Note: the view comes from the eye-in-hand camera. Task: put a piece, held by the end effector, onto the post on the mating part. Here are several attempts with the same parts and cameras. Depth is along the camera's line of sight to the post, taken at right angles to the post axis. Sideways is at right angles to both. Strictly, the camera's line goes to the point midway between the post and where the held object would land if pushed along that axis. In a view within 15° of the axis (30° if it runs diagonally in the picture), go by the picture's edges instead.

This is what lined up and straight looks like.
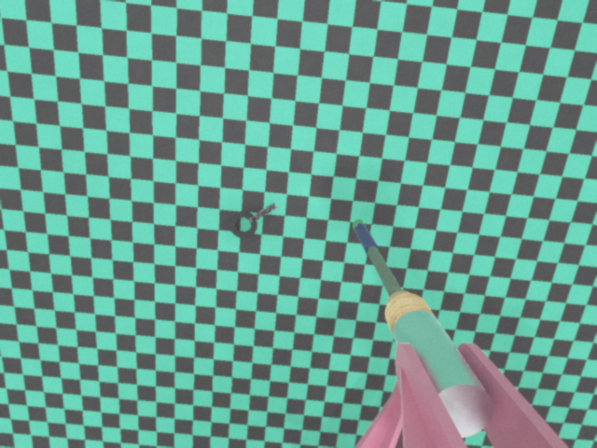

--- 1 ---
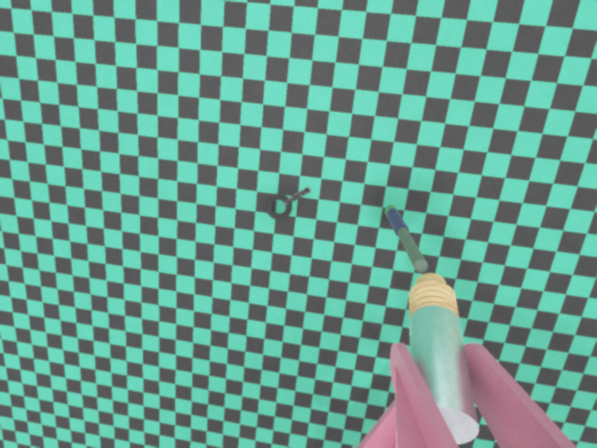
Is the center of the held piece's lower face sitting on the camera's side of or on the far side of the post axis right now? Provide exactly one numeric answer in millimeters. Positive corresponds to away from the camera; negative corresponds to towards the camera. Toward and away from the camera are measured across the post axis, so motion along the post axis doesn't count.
+0.1

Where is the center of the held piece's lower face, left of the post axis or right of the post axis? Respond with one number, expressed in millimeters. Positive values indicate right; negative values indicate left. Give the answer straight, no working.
0.0

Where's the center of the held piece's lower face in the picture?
[430, 283]

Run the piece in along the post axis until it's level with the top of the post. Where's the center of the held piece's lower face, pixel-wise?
[421, 267]

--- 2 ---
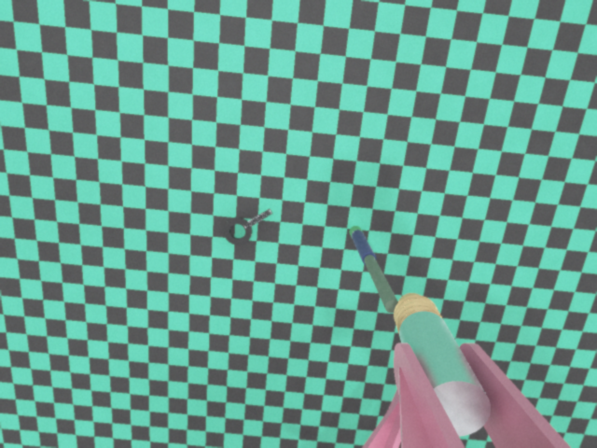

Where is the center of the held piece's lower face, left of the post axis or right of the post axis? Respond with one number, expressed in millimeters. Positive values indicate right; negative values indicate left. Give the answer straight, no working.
+7.4

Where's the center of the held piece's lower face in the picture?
[411, 305]

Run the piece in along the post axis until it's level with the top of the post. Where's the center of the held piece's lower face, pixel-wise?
[411, 304]

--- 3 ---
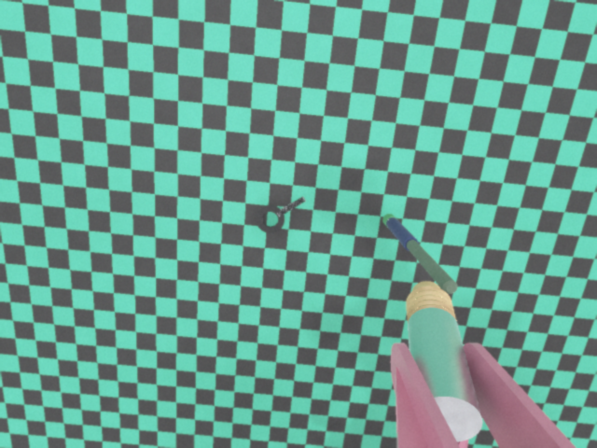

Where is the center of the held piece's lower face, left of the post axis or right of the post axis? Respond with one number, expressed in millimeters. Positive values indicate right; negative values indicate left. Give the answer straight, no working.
-9.1

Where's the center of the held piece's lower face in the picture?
[426, 292]

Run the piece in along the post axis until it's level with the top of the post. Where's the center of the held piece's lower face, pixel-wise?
[425, 290]

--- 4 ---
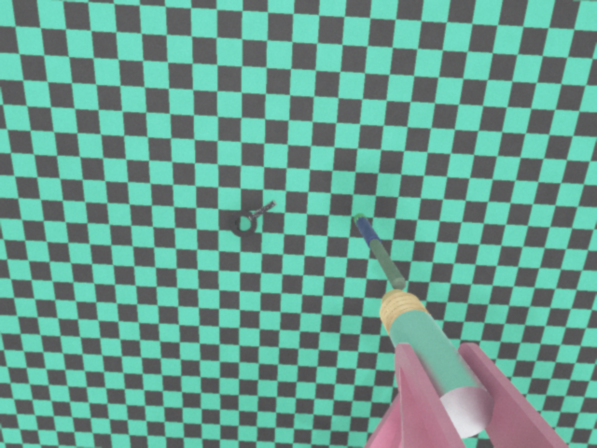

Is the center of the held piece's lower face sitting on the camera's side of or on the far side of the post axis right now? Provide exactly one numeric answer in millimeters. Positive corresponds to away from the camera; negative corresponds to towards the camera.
+2.8

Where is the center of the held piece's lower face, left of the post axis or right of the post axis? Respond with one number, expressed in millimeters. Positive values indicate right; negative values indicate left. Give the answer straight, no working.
-5.2

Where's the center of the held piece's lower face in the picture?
[394, 301]

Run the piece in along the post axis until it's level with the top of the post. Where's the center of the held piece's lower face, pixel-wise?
[391, 296]

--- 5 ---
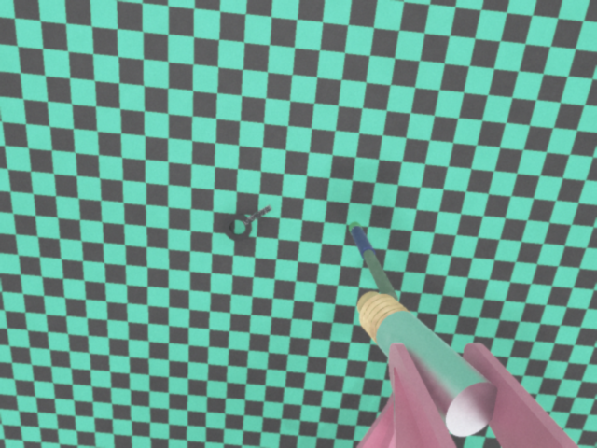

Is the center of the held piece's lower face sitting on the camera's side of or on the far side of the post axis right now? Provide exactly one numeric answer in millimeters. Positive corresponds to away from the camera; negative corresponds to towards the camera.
-4.8

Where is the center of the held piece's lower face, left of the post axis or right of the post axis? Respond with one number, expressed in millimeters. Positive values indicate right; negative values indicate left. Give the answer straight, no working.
-9.2

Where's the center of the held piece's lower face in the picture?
[369, 303]

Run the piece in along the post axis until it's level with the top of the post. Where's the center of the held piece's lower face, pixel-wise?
[367, 299]
